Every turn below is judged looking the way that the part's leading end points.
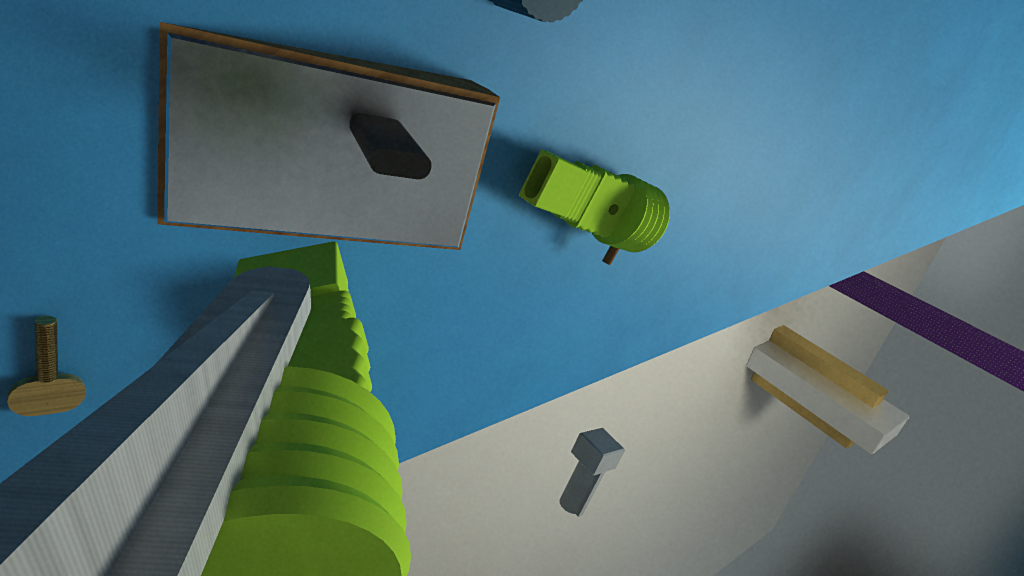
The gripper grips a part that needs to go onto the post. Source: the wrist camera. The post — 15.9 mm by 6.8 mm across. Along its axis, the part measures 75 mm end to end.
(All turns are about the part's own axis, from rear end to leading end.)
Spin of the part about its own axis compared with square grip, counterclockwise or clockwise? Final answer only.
Counterclockwise
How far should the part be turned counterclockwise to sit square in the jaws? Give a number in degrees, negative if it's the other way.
-12
